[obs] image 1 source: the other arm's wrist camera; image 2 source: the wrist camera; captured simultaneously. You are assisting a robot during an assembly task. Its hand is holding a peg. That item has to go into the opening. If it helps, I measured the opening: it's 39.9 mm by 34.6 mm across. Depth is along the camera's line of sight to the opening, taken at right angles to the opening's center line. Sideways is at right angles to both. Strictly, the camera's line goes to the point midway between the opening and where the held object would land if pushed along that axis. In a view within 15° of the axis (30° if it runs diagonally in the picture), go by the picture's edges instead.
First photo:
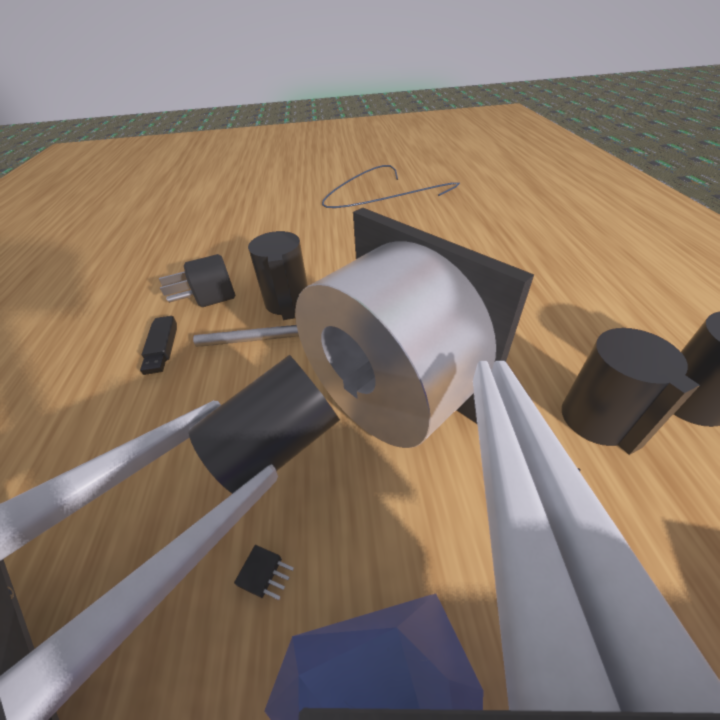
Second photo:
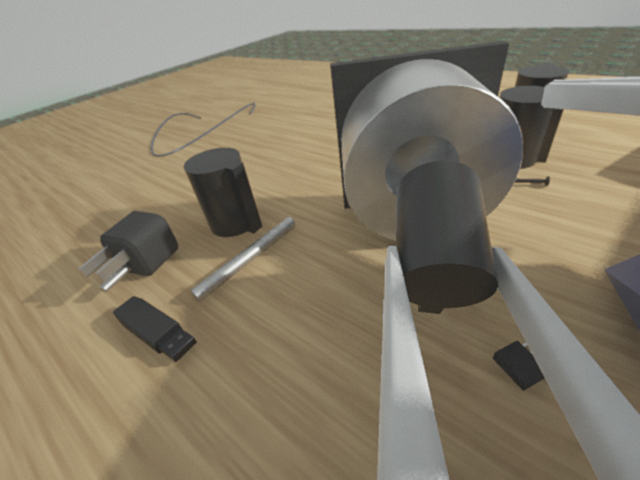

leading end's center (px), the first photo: [314, 387]
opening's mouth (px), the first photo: [347, 360]
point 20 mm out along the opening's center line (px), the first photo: [311, 386]
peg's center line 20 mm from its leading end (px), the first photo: [274, 418]
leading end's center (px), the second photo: [437, 191]
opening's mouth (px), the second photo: [422, 171]
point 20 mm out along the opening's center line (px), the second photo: [431, 193]
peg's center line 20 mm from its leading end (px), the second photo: [440, 228]
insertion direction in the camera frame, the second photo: [0.01, -0.65, 0.76]
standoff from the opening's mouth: 19.9 mm
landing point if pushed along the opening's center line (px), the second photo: [426, 168]
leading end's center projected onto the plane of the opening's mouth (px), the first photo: [350, 361]
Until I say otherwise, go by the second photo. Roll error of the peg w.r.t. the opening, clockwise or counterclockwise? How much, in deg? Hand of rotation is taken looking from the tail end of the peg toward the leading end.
7° clockwise
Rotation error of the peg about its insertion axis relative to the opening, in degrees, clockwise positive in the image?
+7
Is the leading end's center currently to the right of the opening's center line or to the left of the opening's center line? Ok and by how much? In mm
2.4 mm right
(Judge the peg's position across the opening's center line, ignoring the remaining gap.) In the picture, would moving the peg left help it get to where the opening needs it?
Yes
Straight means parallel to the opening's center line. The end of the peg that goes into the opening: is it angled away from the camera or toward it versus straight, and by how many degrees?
Toward the camera, 10°
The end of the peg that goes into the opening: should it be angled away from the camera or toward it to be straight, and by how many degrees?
Away from the camera, 10°
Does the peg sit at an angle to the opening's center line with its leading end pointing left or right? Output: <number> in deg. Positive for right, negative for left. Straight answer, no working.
+14
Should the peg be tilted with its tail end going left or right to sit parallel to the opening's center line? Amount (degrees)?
14° right
